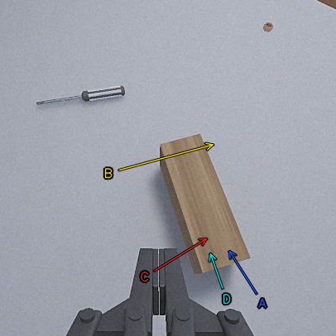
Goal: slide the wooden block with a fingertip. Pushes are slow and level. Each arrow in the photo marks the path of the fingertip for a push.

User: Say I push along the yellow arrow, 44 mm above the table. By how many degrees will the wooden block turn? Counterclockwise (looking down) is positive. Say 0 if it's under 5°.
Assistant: -48
